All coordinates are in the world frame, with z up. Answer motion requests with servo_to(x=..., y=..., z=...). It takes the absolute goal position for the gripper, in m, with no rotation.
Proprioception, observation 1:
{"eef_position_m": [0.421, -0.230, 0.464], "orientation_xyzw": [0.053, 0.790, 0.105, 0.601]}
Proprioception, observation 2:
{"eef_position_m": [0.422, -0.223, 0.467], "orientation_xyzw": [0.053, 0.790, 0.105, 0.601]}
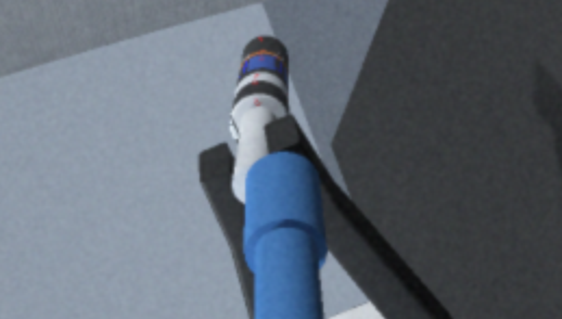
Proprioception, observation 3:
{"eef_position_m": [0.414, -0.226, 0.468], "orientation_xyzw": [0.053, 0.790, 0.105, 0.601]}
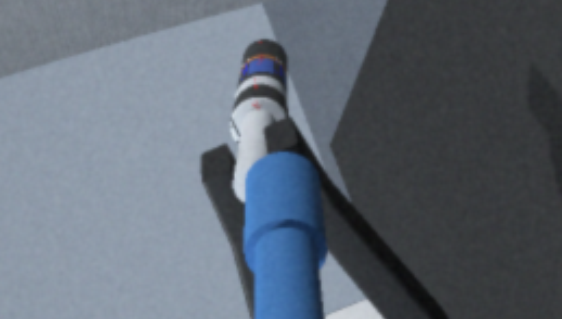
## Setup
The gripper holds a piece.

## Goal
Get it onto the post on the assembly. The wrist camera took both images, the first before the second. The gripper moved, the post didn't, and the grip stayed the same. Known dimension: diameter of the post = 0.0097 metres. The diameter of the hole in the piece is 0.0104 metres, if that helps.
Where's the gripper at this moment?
[0.414, -0.226, 0.468]
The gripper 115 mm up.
servo_to(x=0.414, y=-0.226, z=0.583)
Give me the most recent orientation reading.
[0.053, 0.790, 0.105, 0.601]
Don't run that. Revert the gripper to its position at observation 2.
servo_to(x=0.422, y=-0.223, z=0.467)
